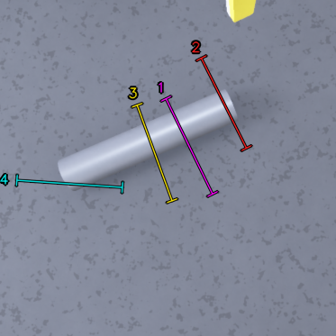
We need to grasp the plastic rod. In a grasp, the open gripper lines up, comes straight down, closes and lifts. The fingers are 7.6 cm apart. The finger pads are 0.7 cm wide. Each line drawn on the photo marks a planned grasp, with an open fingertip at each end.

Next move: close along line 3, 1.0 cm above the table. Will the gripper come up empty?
No.
